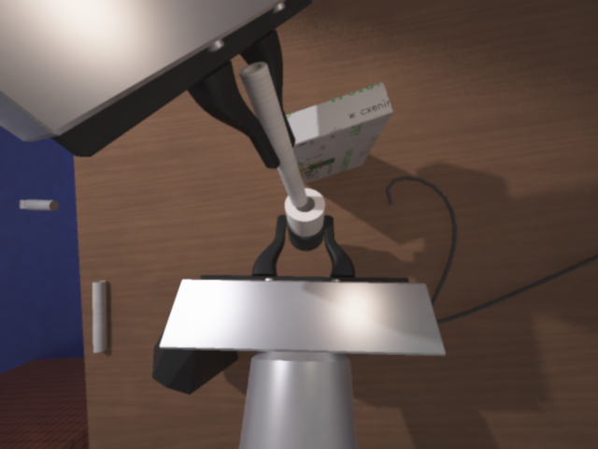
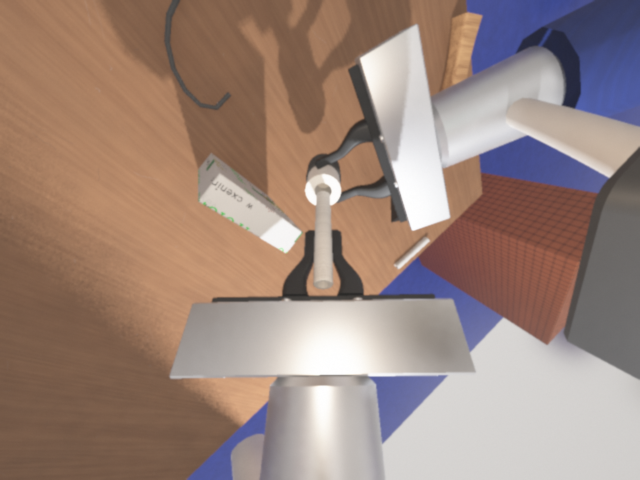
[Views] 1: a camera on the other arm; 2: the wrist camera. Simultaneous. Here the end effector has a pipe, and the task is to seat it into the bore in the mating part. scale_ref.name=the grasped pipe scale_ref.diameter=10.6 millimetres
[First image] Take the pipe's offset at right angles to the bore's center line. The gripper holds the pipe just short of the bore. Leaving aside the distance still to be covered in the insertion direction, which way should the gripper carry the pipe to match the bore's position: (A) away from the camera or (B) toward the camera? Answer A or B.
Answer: B
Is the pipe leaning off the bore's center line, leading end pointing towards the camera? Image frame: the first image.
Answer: yes
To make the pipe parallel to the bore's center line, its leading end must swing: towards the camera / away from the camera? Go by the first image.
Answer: away
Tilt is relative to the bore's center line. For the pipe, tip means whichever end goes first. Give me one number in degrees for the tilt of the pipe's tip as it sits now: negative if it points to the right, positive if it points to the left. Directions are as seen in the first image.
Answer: -10°
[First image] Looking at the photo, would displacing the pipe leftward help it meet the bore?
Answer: No
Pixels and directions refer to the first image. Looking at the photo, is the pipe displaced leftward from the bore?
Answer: Yes
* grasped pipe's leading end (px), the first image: [299, 200]
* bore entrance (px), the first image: [304, 204]
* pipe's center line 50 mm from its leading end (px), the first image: [273, 127]
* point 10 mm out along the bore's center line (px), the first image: [304, 194]
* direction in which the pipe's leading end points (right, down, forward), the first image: [0.20, 0.57, 0.80]
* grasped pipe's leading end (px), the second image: [323, 196]
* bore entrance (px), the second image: [323, 191]
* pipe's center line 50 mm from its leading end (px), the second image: [323, 250]
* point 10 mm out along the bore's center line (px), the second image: [322, 197]
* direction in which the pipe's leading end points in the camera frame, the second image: [-0.02, -0.76, 0.65]
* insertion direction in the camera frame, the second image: [0.00, -0.61, 0.79]
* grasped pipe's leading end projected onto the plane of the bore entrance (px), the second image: [323, 196]
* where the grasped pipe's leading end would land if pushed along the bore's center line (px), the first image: [299, 201]
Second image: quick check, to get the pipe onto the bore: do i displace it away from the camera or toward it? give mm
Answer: toward the camera, 3.8 mm
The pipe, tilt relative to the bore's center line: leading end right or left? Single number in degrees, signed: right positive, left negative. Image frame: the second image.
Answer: -1
